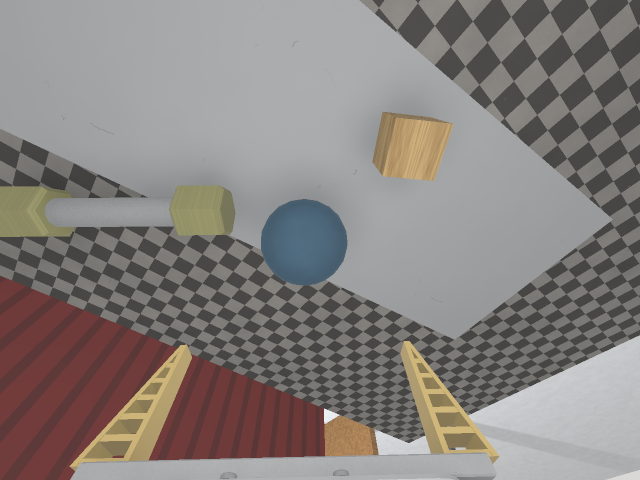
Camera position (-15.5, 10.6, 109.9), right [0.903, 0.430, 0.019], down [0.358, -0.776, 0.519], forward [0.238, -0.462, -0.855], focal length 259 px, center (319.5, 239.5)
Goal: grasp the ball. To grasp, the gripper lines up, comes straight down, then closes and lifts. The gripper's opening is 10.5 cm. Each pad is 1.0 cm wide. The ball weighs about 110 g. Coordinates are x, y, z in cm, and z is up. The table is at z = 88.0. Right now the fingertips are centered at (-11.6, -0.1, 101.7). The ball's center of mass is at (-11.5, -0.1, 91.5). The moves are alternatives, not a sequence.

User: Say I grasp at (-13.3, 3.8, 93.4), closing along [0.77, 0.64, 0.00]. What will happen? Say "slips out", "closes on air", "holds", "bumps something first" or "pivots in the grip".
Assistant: closes on air

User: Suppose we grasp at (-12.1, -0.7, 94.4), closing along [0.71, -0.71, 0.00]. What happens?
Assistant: It slips out of the fingers as they lift.

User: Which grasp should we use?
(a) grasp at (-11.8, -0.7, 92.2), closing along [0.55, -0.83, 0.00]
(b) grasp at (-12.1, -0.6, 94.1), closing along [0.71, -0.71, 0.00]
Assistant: (a)
